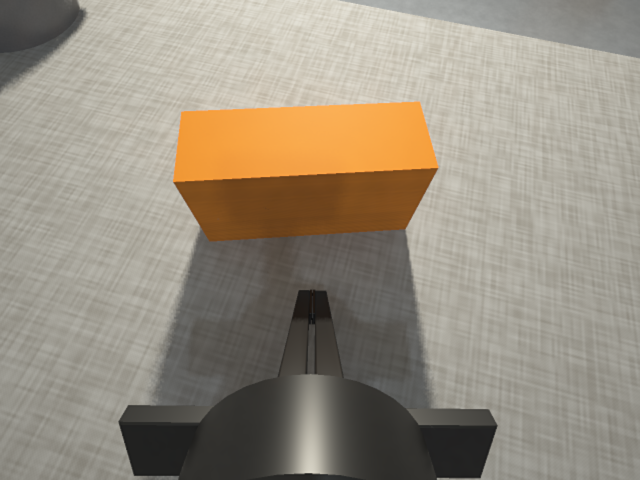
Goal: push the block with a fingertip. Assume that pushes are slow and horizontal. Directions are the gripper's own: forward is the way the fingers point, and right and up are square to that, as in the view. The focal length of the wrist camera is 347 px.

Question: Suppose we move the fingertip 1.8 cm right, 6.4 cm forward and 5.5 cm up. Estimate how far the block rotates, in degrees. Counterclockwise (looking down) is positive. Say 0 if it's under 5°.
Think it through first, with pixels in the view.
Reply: The push goes from (312, 294) to (346, 153).
In the view, it goes mostly up.
The center of mass is at (306, 177). Projected to the push's height, it's at (306, 197).
The push's line passes right of the center of mass.
Pushing up, right of the center of mass, turns it counterclockwise.
Answer: 44
